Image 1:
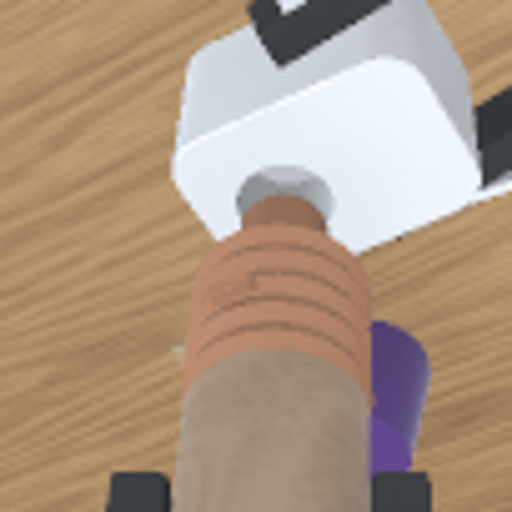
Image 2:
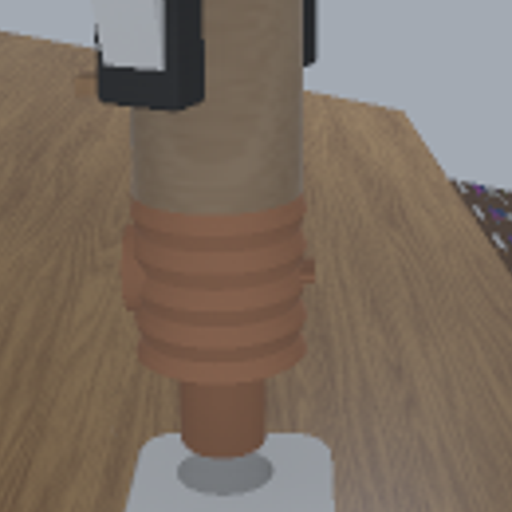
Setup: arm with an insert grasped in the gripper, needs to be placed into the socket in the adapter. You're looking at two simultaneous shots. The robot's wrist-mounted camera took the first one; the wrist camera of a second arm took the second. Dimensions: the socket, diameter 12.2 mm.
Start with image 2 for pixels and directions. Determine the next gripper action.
It's lined up and straight, so slide it straight in.
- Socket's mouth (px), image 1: [285, 204]
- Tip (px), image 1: [284, 227]
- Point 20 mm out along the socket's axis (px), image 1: [280, 310]
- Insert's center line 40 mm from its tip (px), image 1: [273, 468]
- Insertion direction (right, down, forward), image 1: [-0.01, -0.49, 0.87]
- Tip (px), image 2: [224, 439]
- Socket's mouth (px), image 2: [225, 470]
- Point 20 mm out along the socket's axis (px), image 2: [220, 325]
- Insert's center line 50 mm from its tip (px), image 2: [215, 36]
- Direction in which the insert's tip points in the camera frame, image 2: [0.00, 0.96, 0.29]
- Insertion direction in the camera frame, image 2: [0.00, 0.96, 0.29]
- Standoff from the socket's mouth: 4.6 mm
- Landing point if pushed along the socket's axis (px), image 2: [225, 470]
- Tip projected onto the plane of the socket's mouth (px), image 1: [285, 204]
